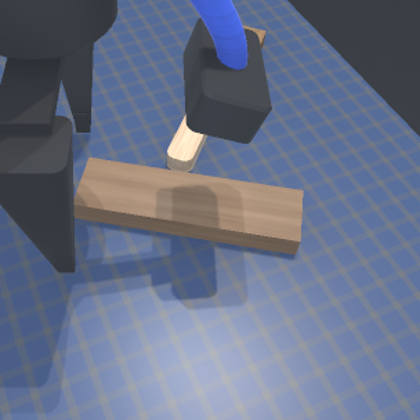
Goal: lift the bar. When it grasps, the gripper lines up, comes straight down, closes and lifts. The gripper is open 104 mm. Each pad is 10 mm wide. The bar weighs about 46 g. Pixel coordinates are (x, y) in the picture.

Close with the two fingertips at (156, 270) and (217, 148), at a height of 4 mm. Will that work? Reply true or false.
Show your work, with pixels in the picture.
Way in: clear.
The fingers overlap it by 10 mm from their tips.
Width at the pads: 41 mm
Once gripped, the pads press on it about 10° from head-on.
Weight: about 46 g
Center of mass: (188, 204), 0 mm horizontally from the middle of where it's gripped
The pads can hold that.
Answer: true
